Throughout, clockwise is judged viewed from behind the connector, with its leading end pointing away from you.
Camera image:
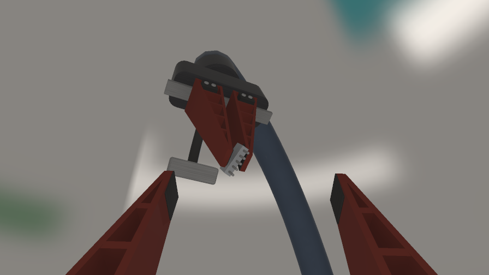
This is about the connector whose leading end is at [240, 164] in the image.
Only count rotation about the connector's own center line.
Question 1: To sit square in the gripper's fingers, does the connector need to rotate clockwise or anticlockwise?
Clockwise

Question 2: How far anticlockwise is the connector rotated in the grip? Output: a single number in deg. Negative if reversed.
+20
